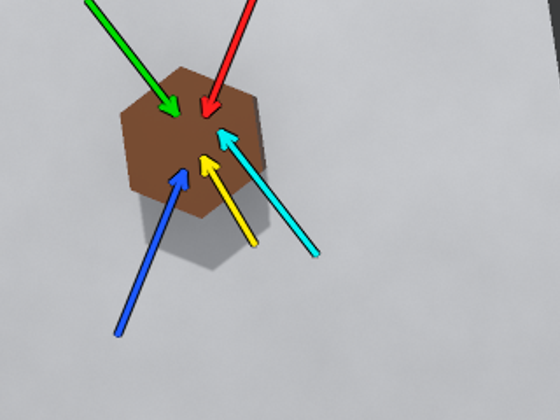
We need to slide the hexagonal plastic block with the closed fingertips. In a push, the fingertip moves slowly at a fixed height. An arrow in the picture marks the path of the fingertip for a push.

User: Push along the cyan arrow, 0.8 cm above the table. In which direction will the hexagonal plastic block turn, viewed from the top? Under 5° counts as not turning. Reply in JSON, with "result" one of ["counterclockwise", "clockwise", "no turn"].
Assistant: {"result": "counterclockwise"}
